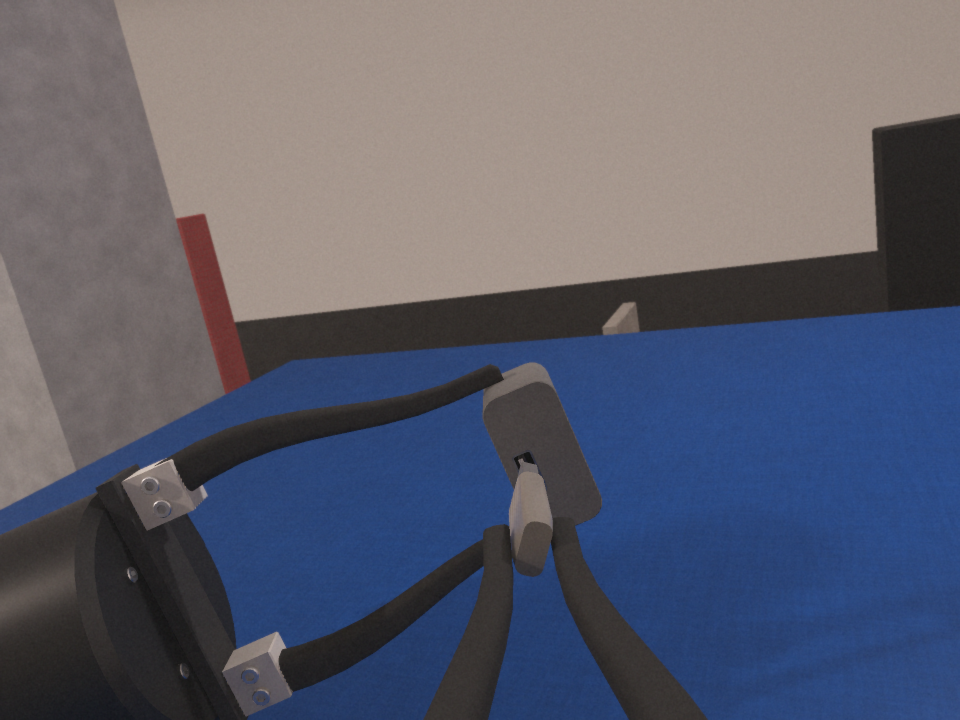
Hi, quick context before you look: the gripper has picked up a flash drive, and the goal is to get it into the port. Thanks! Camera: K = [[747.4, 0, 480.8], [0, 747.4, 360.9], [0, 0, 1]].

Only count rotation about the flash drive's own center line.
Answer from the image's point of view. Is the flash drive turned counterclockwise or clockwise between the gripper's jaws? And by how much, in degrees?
22° clockwise

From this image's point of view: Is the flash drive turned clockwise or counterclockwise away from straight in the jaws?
Clockwise

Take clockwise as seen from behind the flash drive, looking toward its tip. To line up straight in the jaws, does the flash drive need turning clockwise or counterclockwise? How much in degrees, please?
22° counterclockwise
